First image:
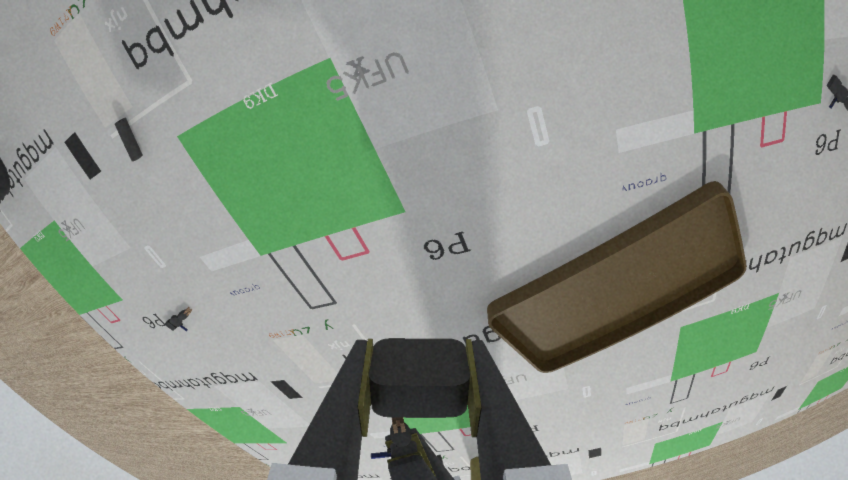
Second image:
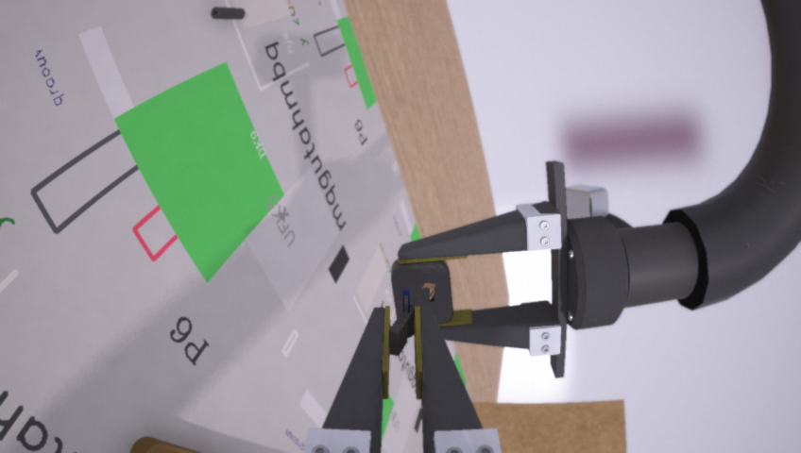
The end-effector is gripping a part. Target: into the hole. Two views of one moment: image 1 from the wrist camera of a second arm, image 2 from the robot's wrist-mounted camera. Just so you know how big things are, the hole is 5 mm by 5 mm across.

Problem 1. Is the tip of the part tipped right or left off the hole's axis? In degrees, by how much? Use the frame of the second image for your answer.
right, 20 degrees

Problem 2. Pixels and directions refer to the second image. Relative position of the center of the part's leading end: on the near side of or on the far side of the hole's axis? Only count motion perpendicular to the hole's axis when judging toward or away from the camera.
near side

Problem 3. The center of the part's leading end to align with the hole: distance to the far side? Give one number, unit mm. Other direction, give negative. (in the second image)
9.5

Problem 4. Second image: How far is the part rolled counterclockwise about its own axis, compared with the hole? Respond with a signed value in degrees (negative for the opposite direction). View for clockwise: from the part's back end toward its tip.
-8

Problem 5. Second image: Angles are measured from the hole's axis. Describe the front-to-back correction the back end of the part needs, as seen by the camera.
Leaning toward the camera

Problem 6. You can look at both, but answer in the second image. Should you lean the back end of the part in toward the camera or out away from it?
toward

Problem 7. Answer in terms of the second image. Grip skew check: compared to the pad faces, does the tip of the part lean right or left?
right
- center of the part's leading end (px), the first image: [397, 419]
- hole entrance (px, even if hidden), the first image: [421, 398]
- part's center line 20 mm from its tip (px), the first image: [401, 439]
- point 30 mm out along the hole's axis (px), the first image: [421, 450]
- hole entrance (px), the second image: [429, 297]
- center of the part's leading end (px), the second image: [430, 287]
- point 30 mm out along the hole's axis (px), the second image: [434, 322]
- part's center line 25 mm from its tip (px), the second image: [414, 311]
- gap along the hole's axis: 10.4 mm
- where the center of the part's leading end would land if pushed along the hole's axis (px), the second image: [428, 280]
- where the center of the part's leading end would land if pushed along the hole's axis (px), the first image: [396, 399]
